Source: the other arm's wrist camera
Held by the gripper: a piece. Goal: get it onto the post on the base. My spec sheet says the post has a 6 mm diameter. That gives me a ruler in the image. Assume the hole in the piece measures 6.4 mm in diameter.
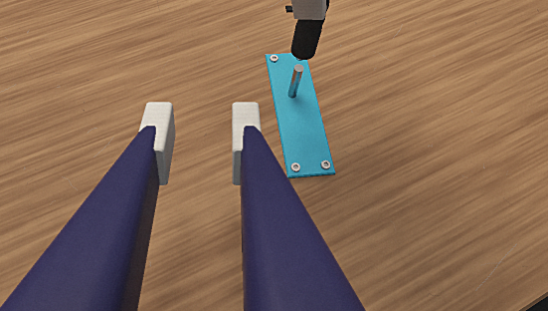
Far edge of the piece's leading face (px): [305, 42]
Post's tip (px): [299, 67]
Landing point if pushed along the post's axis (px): [297, 72]
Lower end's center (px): [302, 50]
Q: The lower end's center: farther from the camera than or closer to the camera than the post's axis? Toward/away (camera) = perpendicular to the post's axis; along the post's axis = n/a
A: Closer
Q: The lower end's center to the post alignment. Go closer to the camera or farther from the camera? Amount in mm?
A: 4 mm farther
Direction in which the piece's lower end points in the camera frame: [-0.03, 0.56, 0.83]
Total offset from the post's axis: 4 mm
